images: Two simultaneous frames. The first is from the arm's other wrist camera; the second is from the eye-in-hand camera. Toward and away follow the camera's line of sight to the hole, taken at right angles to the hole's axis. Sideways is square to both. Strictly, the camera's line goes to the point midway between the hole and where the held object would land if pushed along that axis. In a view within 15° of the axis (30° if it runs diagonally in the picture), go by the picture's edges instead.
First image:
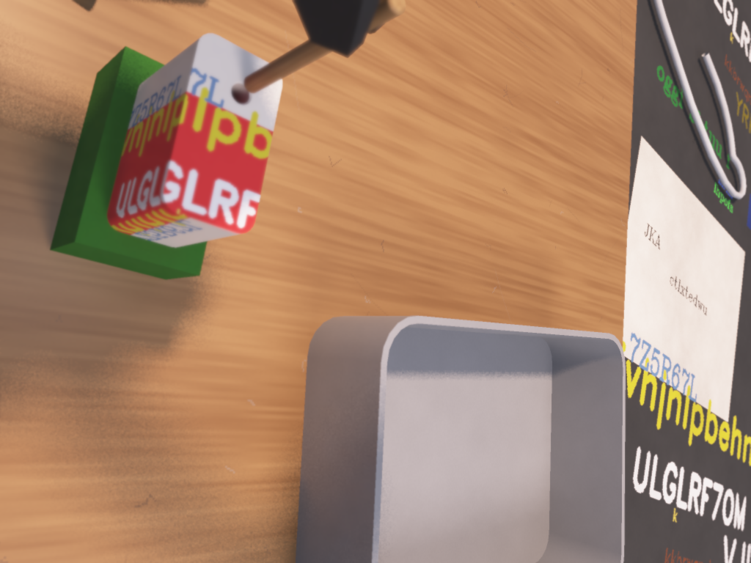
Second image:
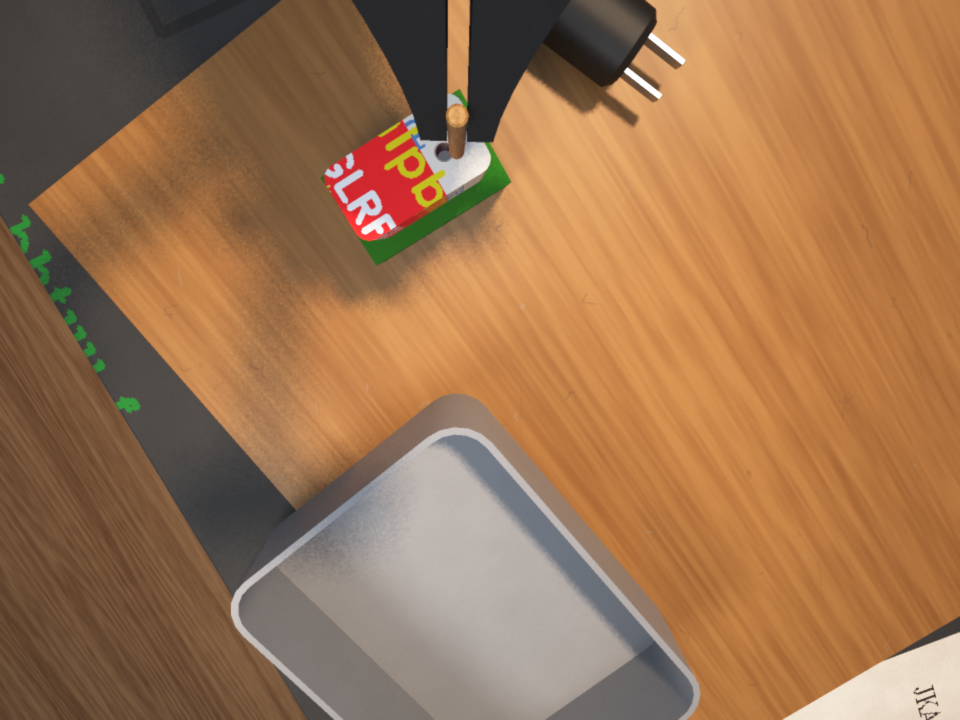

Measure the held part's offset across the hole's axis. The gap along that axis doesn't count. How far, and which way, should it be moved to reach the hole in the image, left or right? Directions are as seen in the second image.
3.3 mm left
